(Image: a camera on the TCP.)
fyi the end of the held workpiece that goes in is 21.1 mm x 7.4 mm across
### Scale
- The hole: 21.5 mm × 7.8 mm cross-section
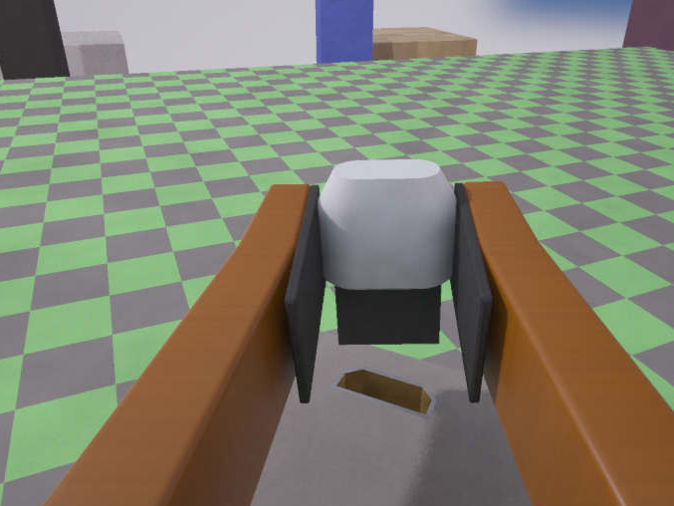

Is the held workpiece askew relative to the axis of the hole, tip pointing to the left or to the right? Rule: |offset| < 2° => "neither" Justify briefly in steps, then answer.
Tip at [388, 334]
30 mm back along its center line: [386, 207]
If it were straight, that would be at [394, 207]
The difference has a component of 8.0 px to the left
At about 5.24 px/mm, that's 8.0 / 5.24 = 1.5 mm
Its back end leans asin(1.5 / 30) = 3° that way, so its tip points to the right
So: right
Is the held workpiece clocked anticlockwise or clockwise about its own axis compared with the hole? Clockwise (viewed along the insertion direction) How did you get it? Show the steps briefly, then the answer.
Across its tip, its midline runs from [339, 334] to [437, 333]
Matched to the hole, that would run from [344, 323] to [435, 345]
So it's rolled about 22° anticlockwise
So: anticlockwise
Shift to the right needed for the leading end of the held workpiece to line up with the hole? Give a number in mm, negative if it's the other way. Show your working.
Tip at [388, 334], hole at [385, 388]
Gap along the axis ≈ 15.5 mm
Pushed straight in, it lands at [385, 388]
Its miss has a component of 0.0 px to the right
Scale that way ≈ 4.37 px/mm
Offset = 0.0 / 4.37 = 0.0 mm
So: 0.0
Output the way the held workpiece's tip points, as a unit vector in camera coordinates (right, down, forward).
[0.02, 0.89, 0.46]
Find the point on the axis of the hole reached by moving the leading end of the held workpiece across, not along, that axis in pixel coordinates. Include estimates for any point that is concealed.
[388, 334]
